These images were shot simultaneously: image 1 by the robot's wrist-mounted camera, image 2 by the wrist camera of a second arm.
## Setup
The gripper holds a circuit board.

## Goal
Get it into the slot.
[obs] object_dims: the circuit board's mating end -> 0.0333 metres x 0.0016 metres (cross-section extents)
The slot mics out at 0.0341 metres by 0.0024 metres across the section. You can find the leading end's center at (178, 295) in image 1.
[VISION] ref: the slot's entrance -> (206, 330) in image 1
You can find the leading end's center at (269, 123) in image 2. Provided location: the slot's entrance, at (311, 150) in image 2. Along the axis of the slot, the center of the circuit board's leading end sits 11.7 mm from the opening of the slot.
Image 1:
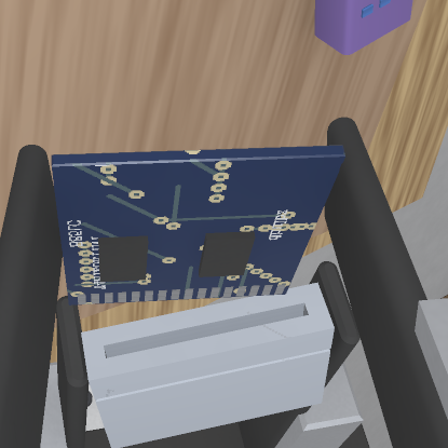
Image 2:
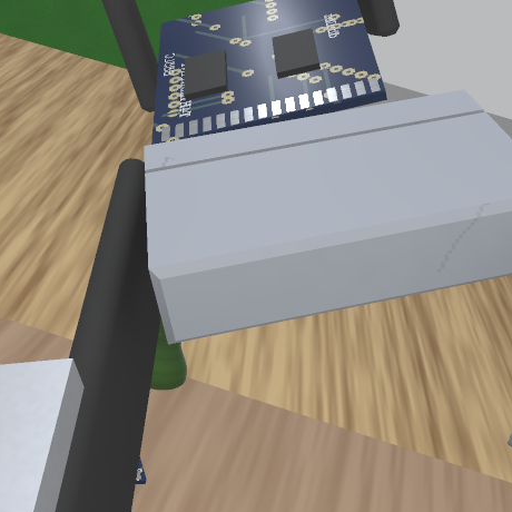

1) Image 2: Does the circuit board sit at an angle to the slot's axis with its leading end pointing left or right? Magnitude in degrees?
Left, 8°

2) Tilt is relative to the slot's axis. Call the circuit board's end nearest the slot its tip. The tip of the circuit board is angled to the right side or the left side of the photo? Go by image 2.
It is angled to the left side.

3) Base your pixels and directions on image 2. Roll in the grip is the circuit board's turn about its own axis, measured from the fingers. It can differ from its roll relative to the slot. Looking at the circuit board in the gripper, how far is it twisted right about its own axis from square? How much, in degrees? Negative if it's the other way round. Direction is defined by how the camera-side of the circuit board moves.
+1

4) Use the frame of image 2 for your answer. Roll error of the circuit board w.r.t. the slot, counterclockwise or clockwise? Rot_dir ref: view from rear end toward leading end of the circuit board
Clockwise

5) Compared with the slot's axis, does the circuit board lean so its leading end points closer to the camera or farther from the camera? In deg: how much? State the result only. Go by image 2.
Farther, 8°

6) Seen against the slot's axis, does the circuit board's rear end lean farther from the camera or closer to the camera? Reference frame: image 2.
Closer

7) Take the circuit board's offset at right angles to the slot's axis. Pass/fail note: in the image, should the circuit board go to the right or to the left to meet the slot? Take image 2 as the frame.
To the right
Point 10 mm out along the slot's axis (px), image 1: (204, 298)
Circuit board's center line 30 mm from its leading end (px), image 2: (258, 26)
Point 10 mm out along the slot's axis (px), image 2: (298, 120)
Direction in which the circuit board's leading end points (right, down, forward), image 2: [0.11, 0.66, -0.74]
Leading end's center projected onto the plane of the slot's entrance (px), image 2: (281, 158)
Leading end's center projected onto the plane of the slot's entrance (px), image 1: (182, 333)
